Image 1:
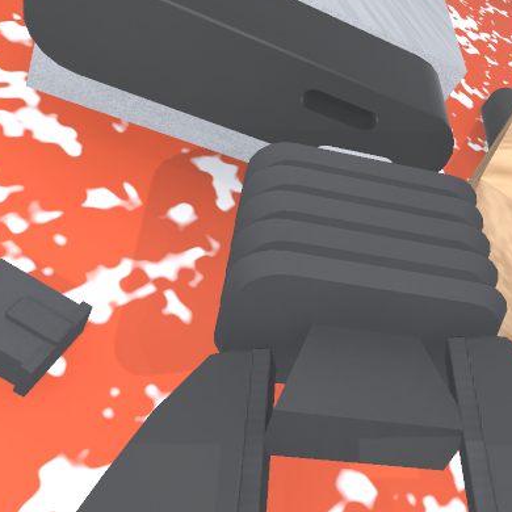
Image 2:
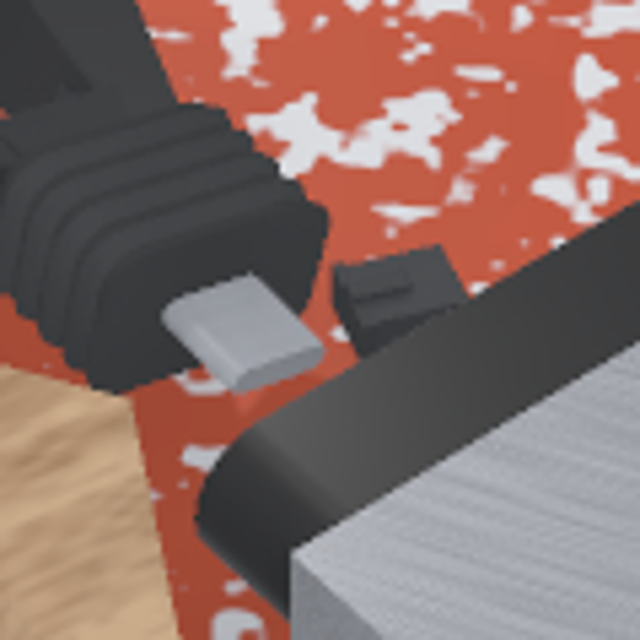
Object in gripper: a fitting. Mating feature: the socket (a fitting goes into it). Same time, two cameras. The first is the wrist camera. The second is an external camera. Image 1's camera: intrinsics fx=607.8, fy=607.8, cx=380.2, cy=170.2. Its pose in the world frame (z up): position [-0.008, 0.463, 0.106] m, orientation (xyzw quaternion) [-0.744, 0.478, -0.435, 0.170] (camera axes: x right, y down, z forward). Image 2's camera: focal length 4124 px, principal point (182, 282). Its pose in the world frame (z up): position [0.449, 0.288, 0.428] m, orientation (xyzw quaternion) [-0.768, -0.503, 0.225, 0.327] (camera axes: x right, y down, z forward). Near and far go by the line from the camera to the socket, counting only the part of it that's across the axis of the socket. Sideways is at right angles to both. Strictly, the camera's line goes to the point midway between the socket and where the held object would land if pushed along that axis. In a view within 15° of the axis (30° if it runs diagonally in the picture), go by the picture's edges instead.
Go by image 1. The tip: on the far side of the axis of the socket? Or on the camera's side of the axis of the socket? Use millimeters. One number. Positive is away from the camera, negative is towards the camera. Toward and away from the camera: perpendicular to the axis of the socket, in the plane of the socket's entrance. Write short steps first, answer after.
Image 1: tip at (353, 160), socket at (340, 110)
Image 2: tip at (279, 369), socket at (358, 402)
Let g be the gap along the axis, d the offset away from image 1's camera, and s the offset to the right in image 1
s ≈ 2.3 mm
In image 1 it looks 9.6 mm out along the axis: 0.59 g + 0.8 d - 0.01 s = 9.6
In image 2 it looks 10.9 mm out along the axis: 0.84 g - 0.25 d + 0.47 s = 10.9
Solving: g = 12.5 mm, d = 2.8 mm
Answer: +2.8

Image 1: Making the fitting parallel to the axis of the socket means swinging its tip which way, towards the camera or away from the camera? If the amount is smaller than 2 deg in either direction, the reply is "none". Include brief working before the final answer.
If it were straight, the fitting would be seen about 41° from end-on
It's seen about 37° from end-on
Its tail end leans 41 - 37 = 4° towards the camera, so its tip points away from the camera
Answer: Towards

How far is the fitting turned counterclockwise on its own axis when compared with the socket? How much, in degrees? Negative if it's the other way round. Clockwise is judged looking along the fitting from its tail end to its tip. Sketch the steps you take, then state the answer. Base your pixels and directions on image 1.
Across its tip, its midline runs from (314, 152) to (391, 168)
Matched to the socket, that would run from (317, 146) to (388, 174)
So it's rolled about 12° counterclockwise
Answer: +12

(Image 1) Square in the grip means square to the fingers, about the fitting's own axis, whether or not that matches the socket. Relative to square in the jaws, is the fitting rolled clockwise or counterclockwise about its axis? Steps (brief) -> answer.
Across its tip, its midline runs from (314, 152) to (391, 168)
Square in the fingers, that would run from (313, 162) to (393, 158)
So it's rolled about 17° clockwise
Answer: Clockwise
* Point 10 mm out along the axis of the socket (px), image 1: (340, 141)
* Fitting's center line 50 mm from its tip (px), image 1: (363, 397)
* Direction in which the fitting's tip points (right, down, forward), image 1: [-0.06, -0.62, 0.79]
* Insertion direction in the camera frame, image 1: [-0.07, -0.67, 0.74]
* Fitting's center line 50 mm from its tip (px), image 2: (67, 155)
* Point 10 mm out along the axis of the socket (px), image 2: (310, 361)
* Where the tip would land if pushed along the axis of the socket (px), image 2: (338, 420)
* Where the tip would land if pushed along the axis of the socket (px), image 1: (351, 121)
